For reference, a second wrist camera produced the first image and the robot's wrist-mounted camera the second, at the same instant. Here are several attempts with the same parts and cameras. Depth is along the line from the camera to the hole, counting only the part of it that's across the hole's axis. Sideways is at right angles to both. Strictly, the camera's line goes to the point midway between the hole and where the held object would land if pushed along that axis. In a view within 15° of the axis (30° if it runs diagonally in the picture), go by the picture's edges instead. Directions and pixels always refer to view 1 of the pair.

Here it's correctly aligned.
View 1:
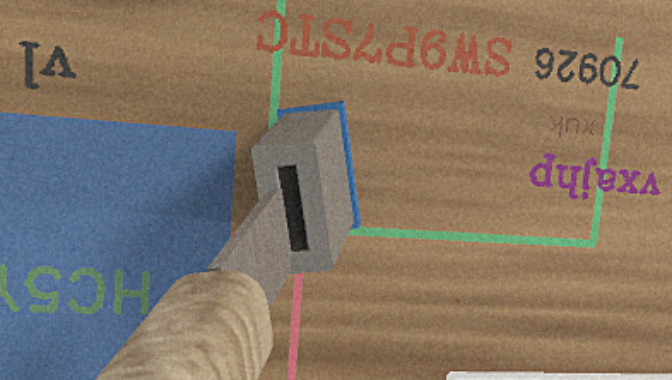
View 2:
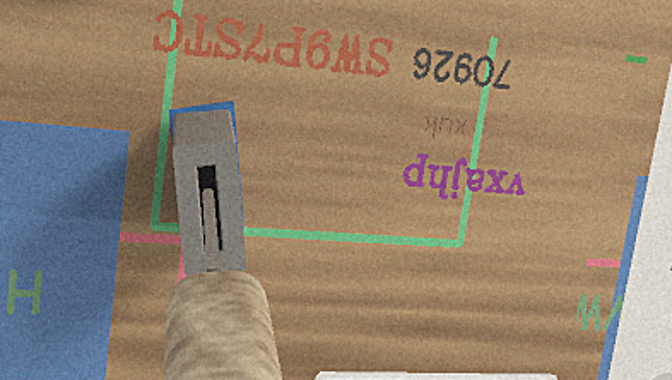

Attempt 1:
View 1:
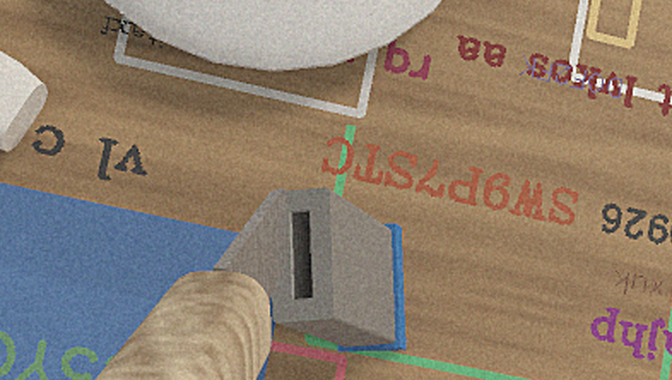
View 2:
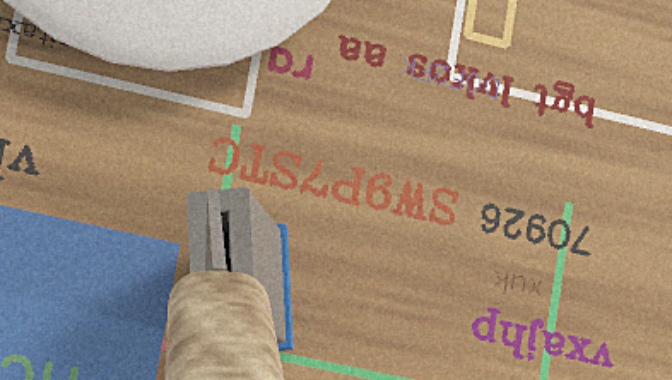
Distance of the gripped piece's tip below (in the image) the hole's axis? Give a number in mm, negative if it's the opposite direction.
-3.9
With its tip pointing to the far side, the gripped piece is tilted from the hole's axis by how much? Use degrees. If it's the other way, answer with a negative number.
+23
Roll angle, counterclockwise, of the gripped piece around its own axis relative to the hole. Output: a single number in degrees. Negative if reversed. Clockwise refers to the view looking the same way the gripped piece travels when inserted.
-7
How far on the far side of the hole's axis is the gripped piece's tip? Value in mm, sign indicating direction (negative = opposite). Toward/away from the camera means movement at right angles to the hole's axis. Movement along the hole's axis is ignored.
+2.3
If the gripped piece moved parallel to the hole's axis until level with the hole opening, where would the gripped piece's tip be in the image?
(300, 231)

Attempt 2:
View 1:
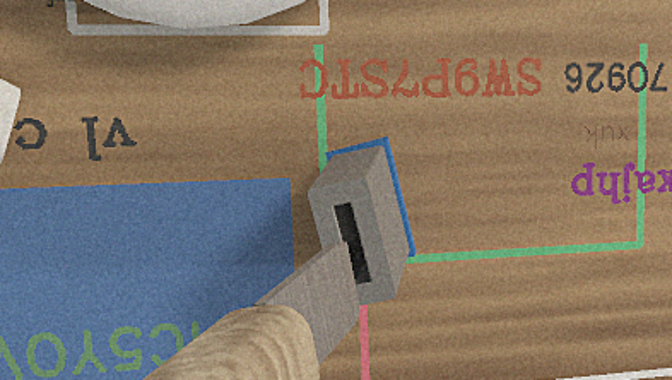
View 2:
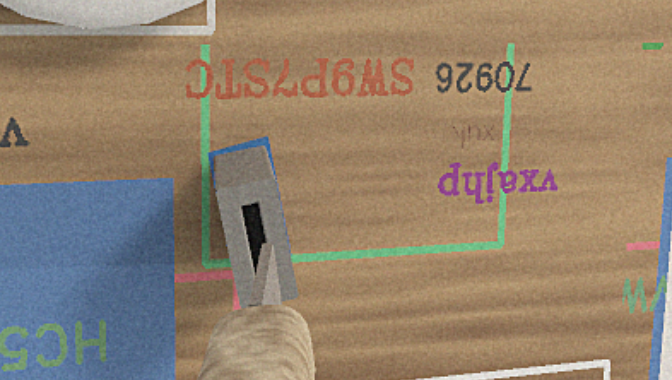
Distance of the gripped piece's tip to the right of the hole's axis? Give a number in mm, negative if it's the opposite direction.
+2.2
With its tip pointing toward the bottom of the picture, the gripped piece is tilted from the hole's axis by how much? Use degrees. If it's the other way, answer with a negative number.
+4
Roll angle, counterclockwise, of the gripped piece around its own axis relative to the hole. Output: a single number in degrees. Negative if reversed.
-3
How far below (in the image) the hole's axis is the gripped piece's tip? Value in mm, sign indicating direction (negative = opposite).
+0.5
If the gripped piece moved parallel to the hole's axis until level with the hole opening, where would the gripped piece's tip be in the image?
(363, 247)

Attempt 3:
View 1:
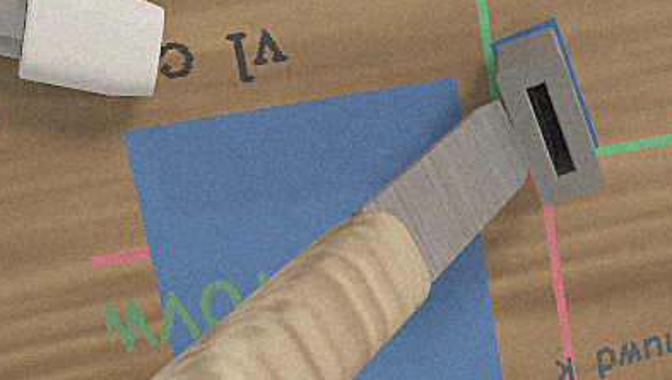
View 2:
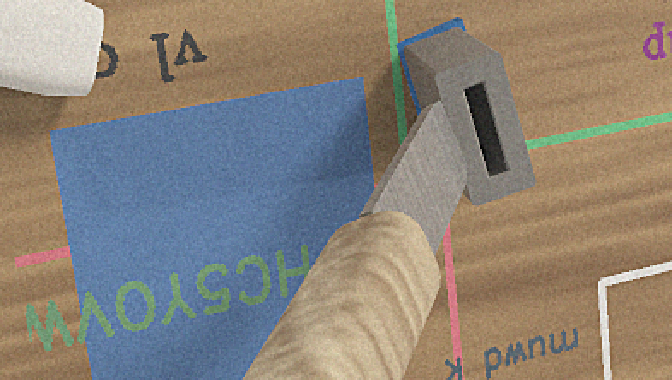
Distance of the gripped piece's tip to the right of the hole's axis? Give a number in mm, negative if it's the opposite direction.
-6.8
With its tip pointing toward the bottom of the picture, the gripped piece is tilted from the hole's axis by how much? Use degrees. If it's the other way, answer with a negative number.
-7
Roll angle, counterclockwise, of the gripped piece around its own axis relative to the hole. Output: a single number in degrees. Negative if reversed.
+6
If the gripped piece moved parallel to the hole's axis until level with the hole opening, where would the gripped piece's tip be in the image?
(513, 130)

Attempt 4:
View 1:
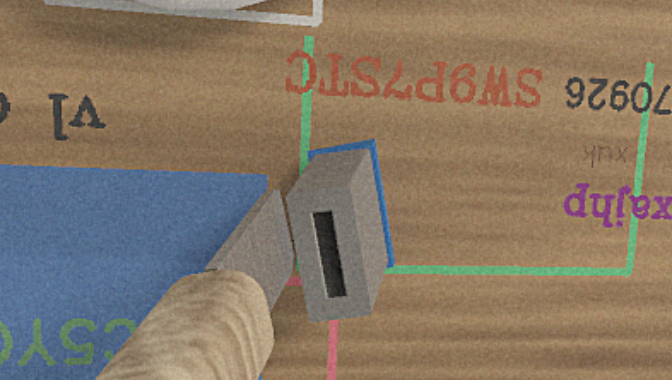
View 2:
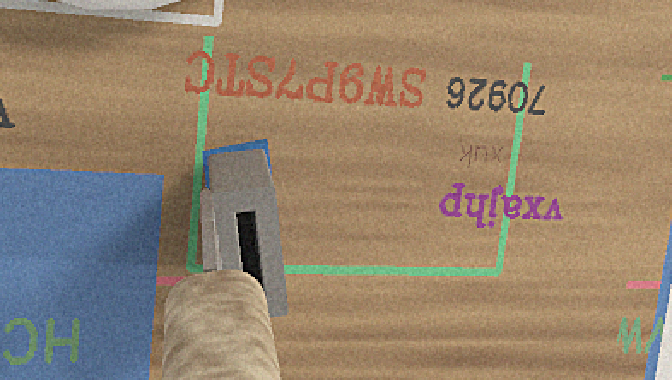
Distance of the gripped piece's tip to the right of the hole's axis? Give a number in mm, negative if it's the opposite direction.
-10.1
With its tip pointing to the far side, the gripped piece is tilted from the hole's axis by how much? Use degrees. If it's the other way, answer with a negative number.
0
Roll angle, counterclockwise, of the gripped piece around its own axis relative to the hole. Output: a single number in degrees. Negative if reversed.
+2
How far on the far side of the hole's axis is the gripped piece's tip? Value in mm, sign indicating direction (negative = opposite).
-2.3
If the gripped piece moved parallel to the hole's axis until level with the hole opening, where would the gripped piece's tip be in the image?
(287, 218)

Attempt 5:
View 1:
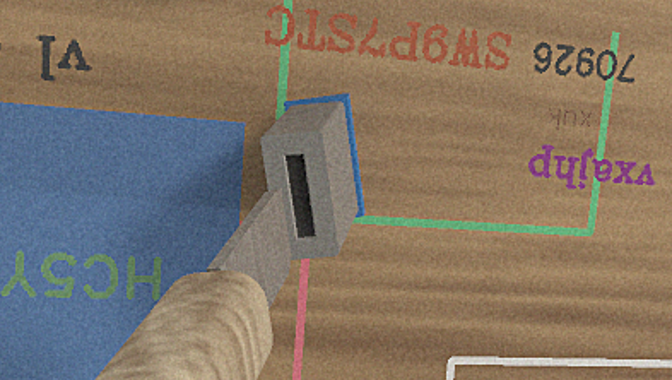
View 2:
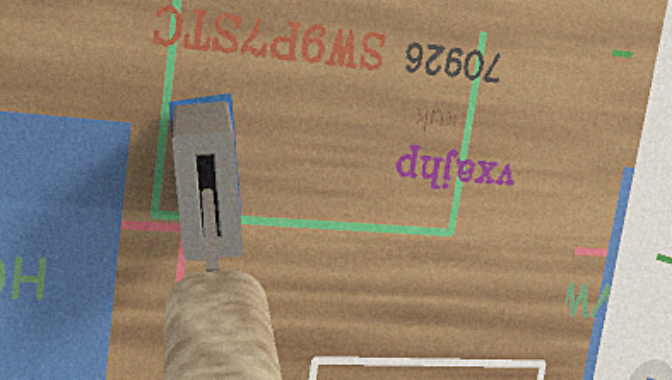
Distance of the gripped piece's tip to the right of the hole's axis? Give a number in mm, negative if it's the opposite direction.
0.0
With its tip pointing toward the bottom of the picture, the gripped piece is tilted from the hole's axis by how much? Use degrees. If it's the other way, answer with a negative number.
0
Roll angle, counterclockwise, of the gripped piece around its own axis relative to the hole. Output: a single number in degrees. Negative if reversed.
0
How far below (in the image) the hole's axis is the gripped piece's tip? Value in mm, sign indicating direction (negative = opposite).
0.0
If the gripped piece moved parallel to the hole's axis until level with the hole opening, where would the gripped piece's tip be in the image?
(300, 196)
